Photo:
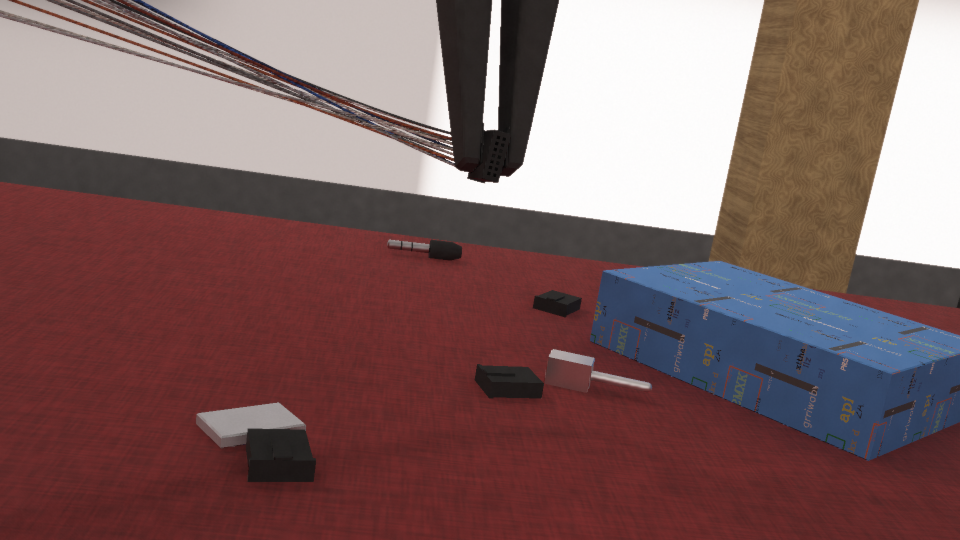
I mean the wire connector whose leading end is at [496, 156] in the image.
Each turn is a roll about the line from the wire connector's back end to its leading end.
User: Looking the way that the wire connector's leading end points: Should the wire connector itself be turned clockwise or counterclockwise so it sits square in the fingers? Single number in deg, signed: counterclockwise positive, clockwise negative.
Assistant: -8

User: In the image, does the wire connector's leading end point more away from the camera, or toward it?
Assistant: toward
